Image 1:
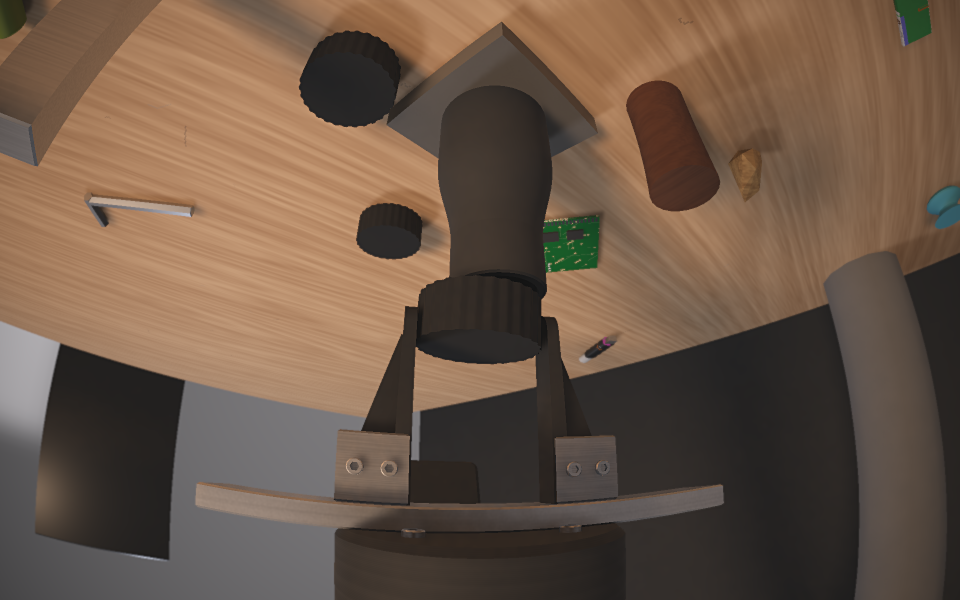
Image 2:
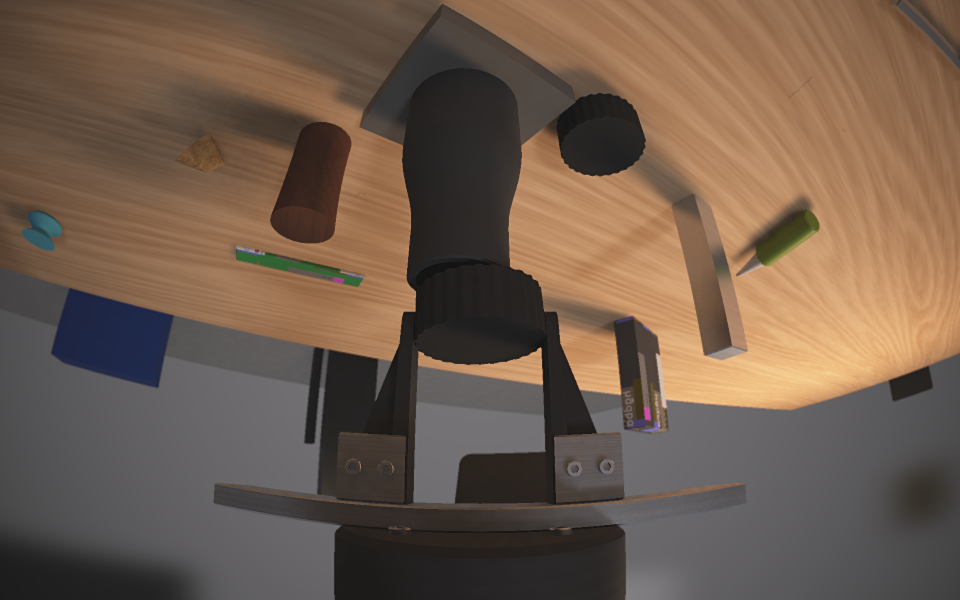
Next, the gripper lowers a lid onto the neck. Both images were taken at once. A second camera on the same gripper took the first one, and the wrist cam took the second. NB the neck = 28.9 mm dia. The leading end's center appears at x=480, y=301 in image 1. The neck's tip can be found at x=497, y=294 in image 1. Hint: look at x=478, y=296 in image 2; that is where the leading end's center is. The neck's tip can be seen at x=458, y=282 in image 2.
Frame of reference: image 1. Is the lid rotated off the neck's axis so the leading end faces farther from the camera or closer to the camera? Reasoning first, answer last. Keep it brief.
If it were straight, the lid would be seen about 66° from end-on
It's seen about 68° from end-on
Its back end leans 68 - 66 = 2° farther from the camera, so its leading end points closer to the camera
=> Closer
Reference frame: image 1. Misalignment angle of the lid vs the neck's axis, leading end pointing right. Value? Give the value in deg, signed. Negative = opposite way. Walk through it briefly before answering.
Leading end at x=480, y=301
10 mm back along its center line: x=478, y=335
If it were straight, that would be at x=480, y=334
The difference has a component of 1.8 px left
At about 3.63 px/mm, that's 1.8 / 3.63 = 0.5 mm
Its back end leans asin(0.5 / 10) = 3° that way, so its leading end points right
=> 3
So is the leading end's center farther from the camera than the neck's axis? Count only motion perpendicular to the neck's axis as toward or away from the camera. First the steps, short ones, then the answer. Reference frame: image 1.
Image 1: leading end at x=480, y=301, neck at x=497, y=294
Image 2: leading end at x=478, y=296, neck at x=458, y=282
Let g be the gap along the axis, d the offset away from image 1's camera, and s the offset to the right in image 1
s ≈ -5.2 mm
In image 1 it looks 2.0 mm out along the axis: 0.91 g + 0.42 d + 0.01 s = 2.0
In image 2 it looks 3.8 mm out along the axis: 0.89 g - 0.43 d + 0.12 s = 3.8
Solving: g = 3.6 mm, d = -2.9 mm
=> No
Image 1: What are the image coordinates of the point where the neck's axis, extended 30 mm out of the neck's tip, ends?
x=499, y=395
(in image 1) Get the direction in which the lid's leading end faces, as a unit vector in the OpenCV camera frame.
[0.05, -0.93, 0.38]
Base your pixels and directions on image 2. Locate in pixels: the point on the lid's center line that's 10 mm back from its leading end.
x=480, y=330
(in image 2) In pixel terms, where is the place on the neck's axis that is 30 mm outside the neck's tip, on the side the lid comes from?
x=456, y=389
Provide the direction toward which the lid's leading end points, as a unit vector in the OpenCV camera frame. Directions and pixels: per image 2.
[-0.04, -0.89, 0.45]
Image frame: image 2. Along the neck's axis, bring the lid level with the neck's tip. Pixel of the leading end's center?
x=478, y=285
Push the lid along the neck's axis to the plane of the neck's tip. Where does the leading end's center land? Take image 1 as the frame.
x=480, y=290
